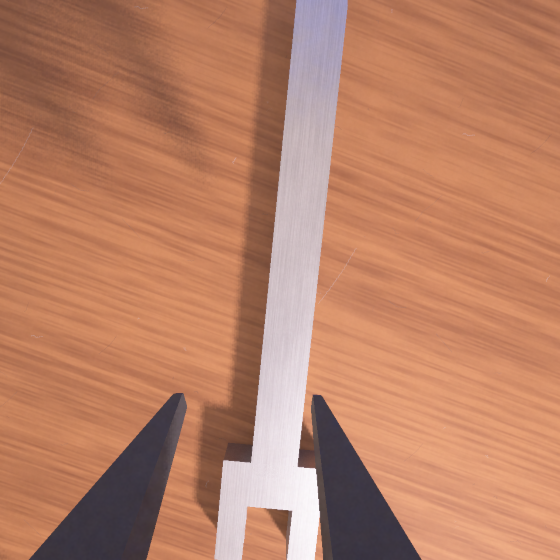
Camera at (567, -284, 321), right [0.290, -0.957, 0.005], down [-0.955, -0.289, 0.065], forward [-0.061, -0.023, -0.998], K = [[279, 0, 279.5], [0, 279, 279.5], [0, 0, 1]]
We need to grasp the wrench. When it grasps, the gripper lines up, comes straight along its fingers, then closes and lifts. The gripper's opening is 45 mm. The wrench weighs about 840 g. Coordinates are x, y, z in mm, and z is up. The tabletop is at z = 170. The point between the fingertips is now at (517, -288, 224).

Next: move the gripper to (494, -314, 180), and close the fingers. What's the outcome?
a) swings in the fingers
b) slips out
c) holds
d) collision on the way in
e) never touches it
a
